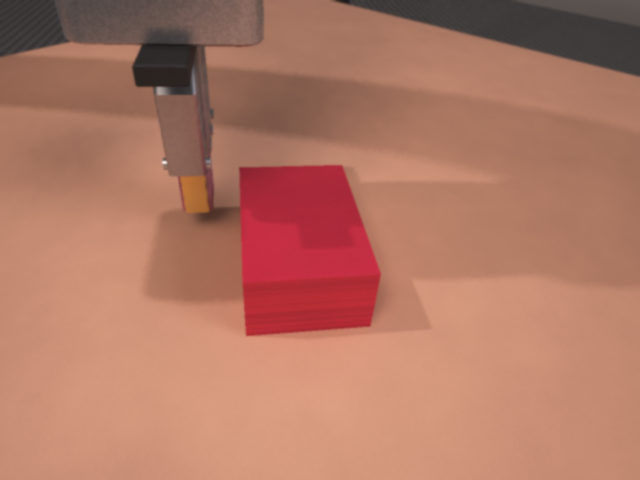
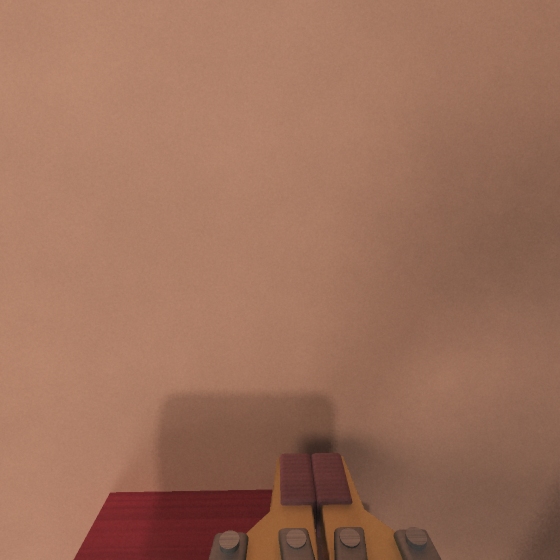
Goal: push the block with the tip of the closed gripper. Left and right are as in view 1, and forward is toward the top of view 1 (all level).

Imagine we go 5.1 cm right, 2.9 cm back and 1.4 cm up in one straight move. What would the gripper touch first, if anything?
The block
